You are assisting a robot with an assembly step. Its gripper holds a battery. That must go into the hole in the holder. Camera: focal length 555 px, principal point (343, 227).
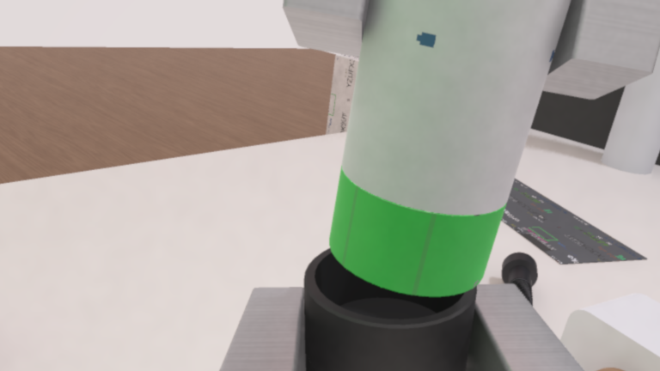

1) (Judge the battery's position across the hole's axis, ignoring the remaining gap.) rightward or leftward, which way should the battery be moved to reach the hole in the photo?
leftward
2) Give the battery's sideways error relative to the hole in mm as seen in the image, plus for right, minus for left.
+2.5 mm
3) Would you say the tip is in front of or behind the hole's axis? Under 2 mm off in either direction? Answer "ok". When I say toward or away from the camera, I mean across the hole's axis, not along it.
In front
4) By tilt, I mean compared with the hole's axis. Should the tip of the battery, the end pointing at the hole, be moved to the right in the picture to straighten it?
Yes
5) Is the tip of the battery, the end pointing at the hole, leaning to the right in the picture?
No
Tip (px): (405, 253)
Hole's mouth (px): (389, 275)
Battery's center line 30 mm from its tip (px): (449, 72)
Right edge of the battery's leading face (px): (483, 269)
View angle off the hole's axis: 59.4 degrees
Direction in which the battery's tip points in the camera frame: [-0.16, 0.88, 0.44]
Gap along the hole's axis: 6.3 mm
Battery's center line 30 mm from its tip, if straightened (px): (419, 69)
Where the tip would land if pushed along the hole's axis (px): (403, 286)
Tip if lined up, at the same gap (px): (391, 243)
